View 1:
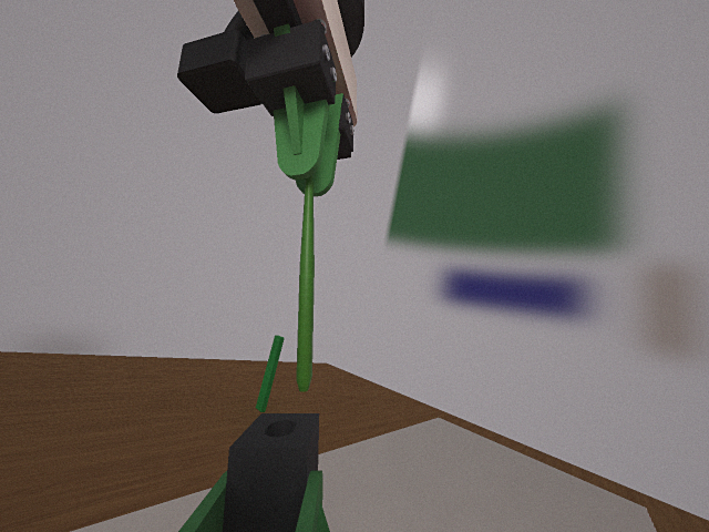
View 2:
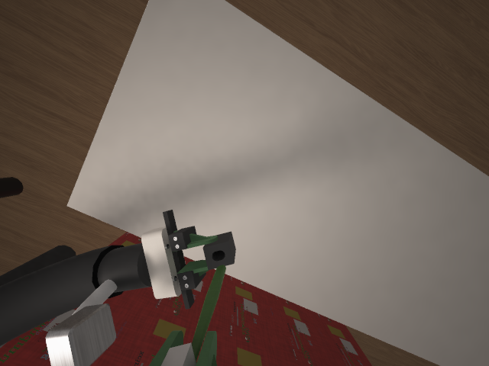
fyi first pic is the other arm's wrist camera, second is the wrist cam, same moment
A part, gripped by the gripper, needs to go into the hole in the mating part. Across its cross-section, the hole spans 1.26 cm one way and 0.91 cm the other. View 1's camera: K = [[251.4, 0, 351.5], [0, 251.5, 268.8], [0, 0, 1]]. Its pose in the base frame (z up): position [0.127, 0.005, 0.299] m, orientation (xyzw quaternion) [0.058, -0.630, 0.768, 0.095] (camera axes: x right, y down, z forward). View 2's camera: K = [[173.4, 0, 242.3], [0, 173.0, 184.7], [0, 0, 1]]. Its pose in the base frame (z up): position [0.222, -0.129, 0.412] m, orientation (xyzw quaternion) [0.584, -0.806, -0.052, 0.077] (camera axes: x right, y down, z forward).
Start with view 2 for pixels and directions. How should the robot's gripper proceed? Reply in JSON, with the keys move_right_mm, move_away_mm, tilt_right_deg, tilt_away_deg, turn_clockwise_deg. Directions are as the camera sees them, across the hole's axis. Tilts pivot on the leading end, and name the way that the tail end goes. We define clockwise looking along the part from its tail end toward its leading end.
{"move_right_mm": -6.2, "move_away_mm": -3.9, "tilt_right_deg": 1, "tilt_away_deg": 0, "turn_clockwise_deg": 1}
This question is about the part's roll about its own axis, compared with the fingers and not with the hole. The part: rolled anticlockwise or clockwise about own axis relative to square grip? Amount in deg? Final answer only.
anticlockwise, 14°
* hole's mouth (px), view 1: (281, 427)
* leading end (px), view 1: (304, 389)
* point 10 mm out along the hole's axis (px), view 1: (282, 395)
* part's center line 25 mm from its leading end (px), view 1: (306, 316)
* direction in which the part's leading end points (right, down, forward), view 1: [0.00, 0.99, -0.17]
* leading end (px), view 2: (221, 266)
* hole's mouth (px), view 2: (218, 255)
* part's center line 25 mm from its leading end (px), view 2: (217, 281)
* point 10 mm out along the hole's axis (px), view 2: (216, 260)
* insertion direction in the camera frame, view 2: [0.00, 0.03, 1.00]
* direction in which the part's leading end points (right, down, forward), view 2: [0.02, 0.03, 1.00]
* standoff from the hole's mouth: 11 mm
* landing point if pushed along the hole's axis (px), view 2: (223, 261)
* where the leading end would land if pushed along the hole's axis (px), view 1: (303, 423)
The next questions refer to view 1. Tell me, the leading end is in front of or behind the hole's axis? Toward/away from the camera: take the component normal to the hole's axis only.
behind
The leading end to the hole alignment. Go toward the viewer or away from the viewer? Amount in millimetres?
toward, 2 mm
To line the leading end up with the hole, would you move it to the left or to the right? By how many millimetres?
left, 7 mm
